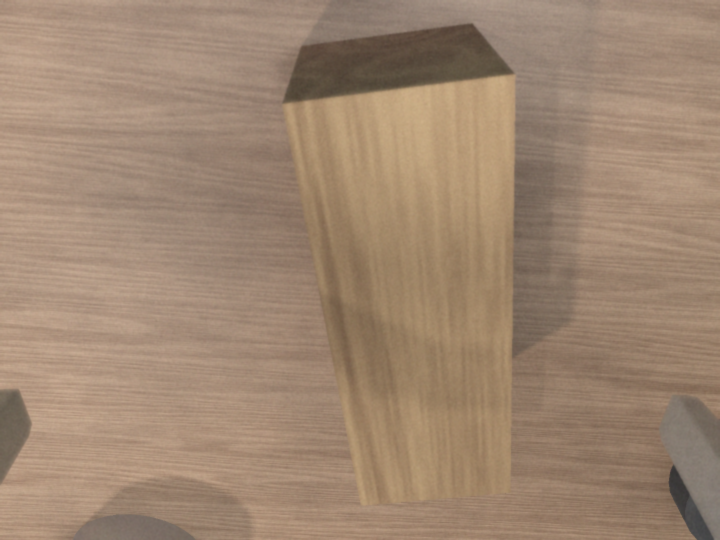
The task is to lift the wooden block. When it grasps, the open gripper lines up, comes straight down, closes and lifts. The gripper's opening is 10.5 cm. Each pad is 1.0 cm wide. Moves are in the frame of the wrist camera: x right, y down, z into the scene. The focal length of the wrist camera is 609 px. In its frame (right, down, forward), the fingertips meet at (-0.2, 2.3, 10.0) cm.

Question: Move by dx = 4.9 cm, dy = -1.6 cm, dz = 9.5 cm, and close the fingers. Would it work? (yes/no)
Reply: no

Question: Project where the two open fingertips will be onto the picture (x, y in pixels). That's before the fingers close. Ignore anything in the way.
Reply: (342, 288) and (669, 292)

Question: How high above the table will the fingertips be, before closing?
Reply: 3.1 cm

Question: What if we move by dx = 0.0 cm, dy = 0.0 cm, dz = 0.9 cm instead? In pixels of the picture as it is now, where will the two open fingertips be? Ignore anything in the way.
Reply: (54, 395) and (639, 400)
